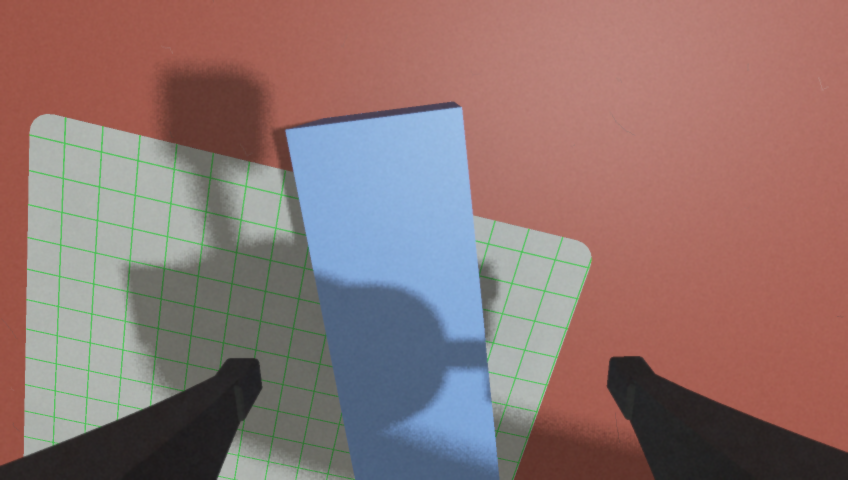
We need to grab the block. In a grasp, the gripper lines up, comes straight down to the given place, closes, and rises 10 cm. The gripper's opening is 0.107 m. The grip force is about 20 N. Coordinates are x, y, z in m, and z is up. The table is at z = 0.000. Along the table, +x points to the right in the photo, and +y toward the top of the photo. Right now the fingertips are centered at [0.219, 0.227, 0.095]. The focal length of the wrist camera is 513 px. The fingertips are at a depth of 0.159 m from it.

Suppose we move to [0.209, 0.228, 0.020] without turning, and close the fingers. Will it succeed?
Yes

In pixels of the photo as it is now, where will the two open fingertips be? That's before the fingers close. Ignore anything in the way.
[290, 282] and [528, 280]

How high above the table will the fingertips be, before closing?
0.020 m

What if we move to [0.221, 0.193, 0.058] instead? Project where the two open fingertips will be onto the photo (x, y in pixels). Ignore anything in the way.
[301, 398] and [571, 397]

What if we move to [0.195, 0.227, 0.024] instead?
[256, 287] and [498, 285]

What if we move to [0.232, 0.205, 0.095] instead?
[307, 434] and [641, 433]

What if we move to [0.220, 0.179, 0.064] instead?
[297, 437] and [568, 437]
